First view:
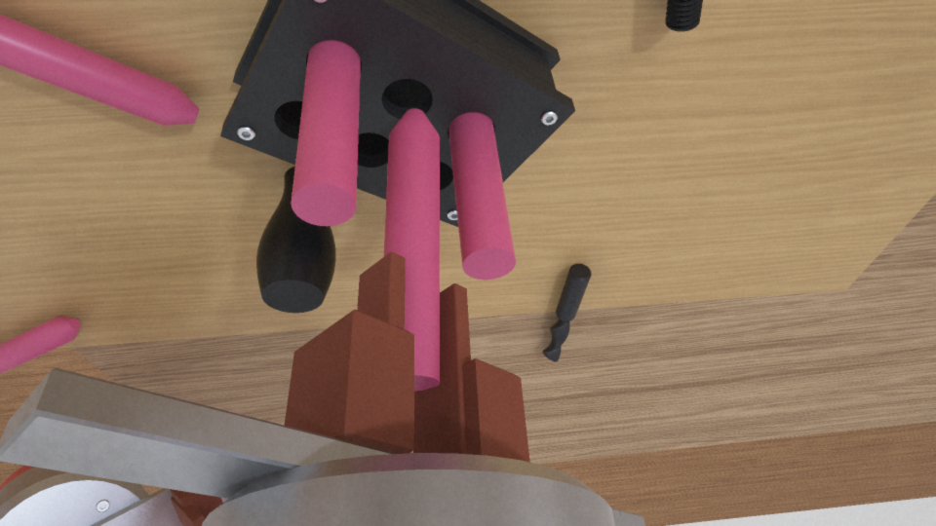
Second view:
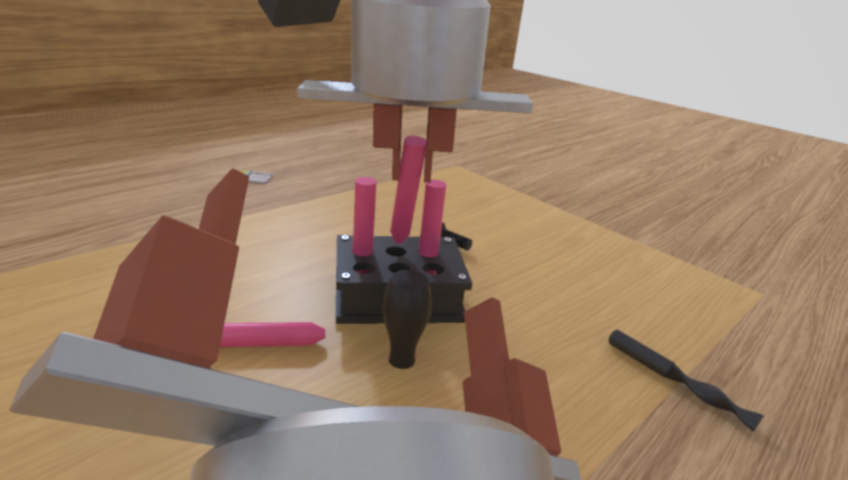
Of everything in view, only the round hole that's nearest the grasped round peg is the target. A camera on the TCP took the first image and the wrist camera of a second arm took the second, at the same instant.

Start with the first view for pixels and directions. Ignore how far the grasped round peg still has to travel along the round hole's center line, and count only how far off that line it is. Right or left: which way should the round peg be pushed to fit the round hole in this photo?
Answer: It should be pushed to the left.

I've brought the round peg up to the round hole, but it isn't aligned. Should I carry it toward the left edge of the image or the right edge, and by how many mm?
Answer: The left edge, 1.8 mm

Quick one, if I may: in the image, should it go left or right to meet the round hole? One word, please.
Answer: left

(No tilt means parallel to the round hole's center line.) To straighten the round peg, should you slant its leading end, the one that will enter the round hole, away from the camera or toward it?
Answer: away

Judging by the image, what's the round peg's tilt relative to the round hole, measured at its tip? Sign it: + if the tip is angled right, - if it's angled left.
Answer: 3°
